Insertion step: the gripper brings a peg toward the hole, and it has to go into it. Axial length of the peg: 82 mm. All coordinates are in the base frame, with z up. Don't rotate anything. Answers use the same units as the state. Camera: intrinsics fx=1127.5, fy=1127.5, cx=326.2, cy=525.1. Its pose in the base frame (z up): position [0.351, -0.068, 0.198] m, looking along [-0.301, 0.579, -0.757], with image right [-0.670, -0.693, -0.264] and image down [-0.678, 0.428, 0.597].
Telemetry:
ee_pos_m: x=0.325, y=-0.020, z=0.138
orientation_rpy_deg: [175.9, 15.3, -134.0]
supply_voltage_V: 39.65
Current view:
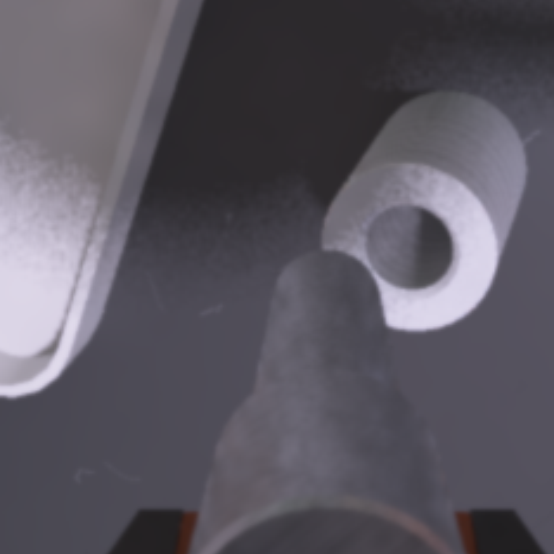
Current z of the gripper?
0.138 m
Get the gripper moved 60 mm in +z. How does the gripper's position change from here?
x=0.000, y=0.000, z=0.060
